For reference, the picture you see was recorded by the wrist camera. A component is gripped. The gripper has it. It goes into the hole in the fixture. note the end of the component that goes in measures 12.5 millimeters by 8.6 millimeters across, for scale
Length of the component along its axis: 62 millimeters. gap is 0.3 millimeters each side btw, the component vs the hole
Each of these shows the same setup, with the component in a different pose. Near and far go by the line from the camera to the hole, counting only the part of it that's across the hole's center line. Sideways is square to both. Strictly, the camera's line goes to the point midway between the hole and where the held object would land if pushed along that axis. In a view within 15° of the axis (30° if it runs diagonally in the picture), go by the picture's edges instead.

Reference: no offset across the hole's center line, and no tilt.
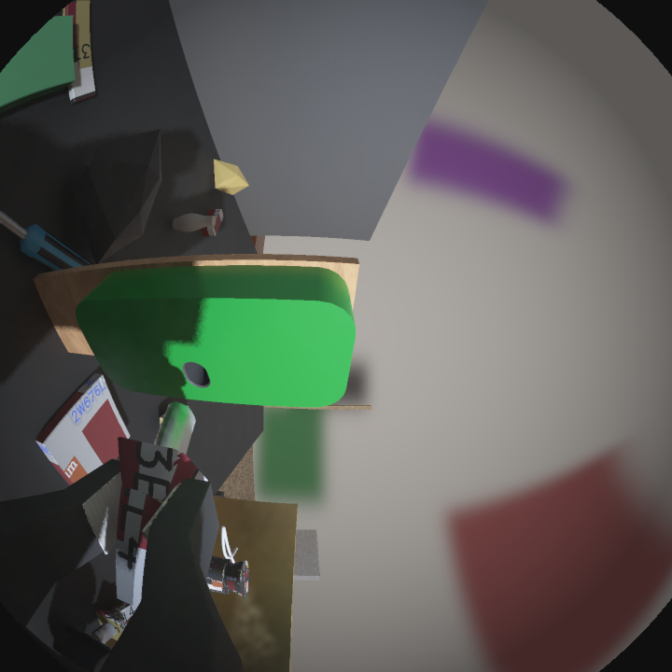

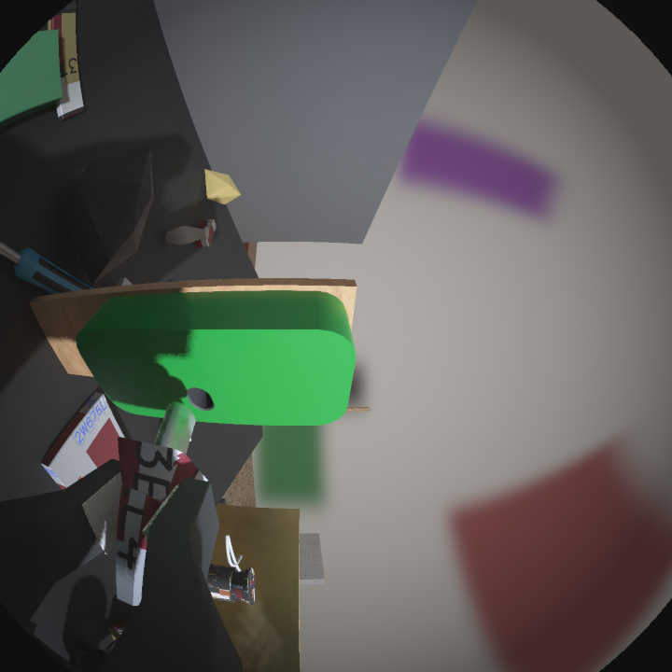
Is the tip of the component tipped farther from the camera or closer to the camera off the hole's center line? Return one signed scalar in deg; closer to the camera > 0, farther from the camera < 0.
2
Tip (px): [182, 412]
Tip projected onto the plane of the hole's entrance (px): [191, 386]

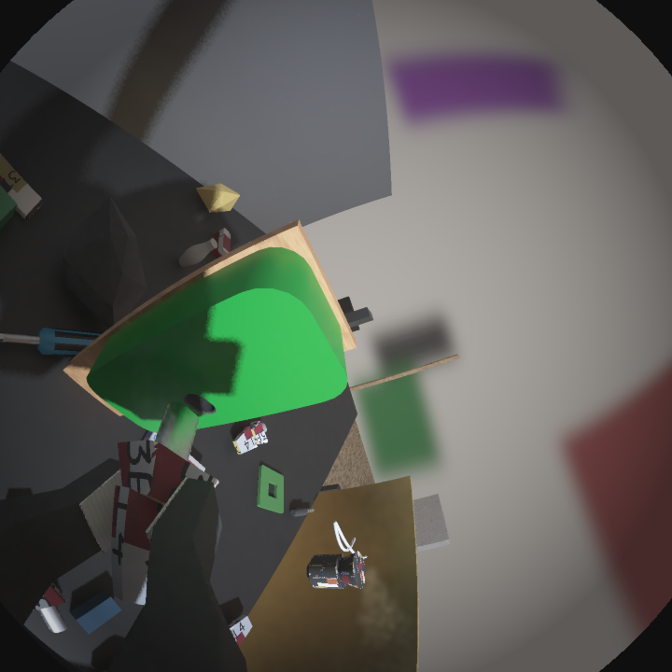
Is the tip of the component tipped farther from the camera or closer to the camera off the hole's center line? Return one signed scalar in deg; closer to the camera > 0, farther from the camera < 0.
-3
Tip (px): [183, 412]
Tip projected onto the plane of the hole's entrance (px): [189, 391]

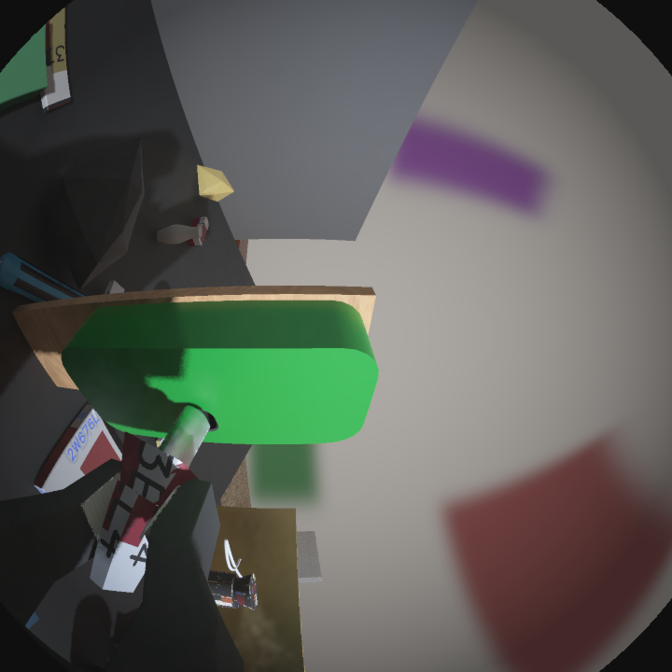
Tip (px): [197, 417]
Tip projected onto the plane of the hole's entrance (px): [198, 413]

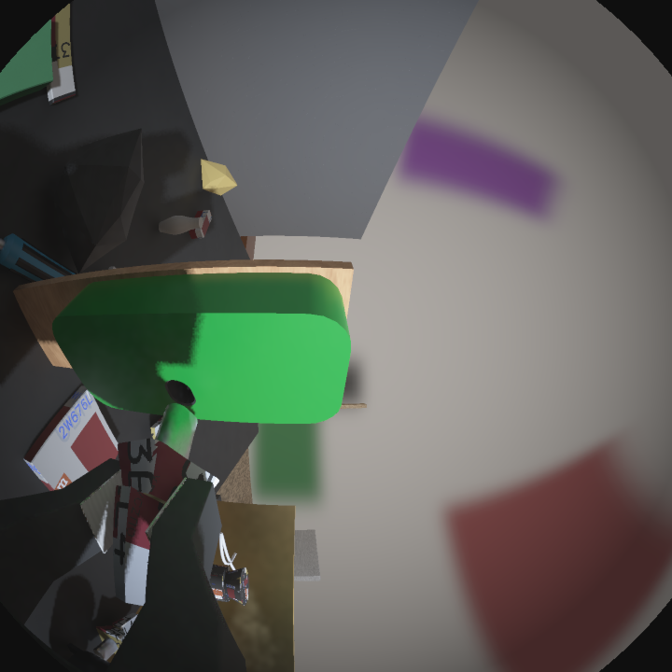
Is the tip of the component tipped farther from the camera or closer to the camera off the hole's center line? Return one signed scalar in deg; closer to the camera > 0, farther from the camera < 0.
-2
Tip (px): [182, 413]
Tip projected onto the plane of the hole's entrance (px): [187, 398]

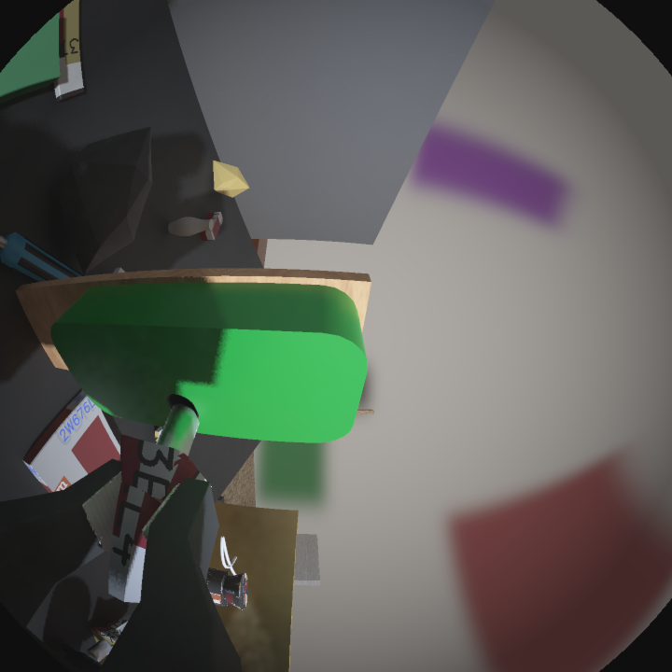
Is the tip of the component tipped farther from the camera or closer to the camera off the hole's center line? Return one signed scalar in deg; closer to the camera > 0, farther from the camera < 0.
-1
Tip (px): [186, 414]
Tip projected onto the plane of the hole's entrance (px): [186, 413]

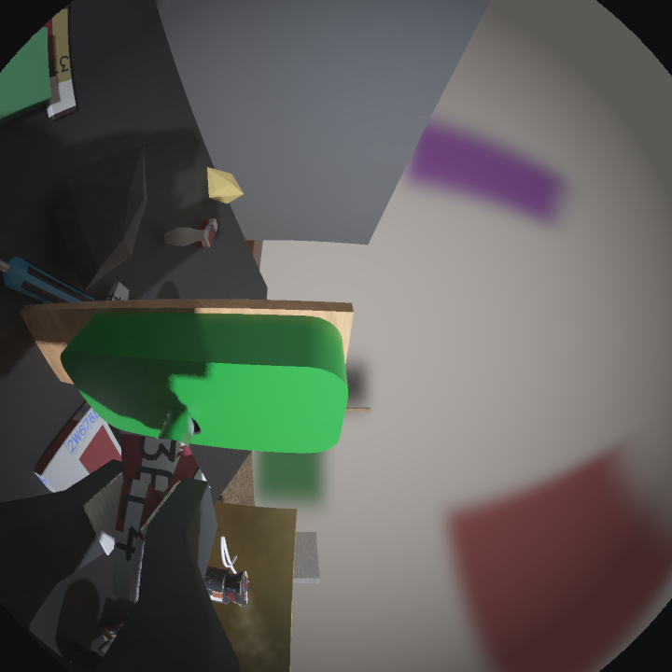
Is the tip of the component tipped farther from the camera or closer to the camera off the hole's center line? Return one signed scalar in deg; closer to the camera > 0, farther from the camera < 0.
-11
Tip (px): [181, 420]
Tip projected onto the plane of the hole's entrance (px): [182, 417]

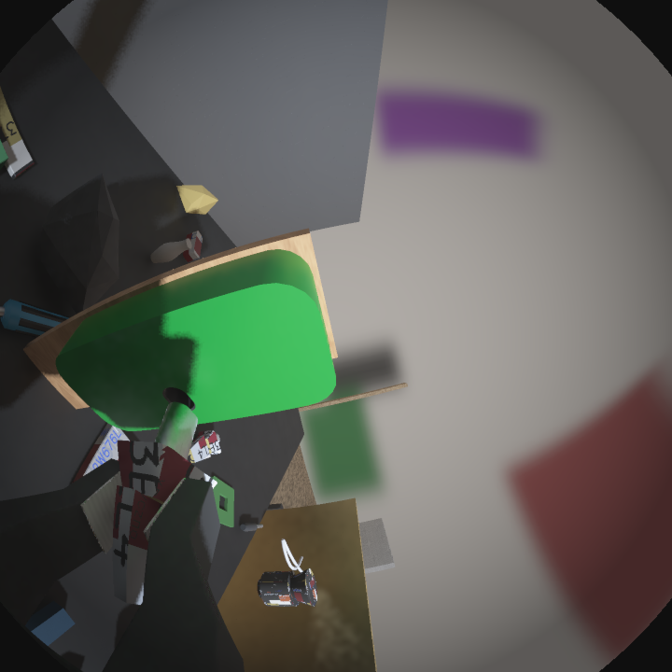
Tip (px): [183, 412]
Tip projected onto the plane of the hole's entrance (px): [187, 397]
